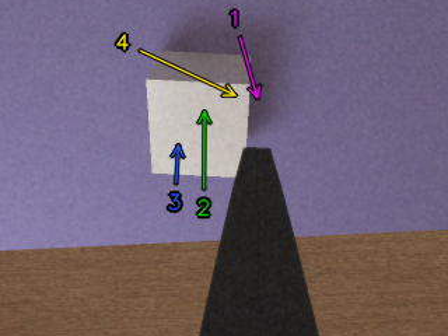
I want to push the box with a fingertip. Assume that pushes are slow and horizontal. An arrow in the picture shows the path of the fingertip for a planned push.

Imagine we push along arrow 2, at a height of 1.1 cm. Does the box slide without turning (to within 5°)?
Yes.
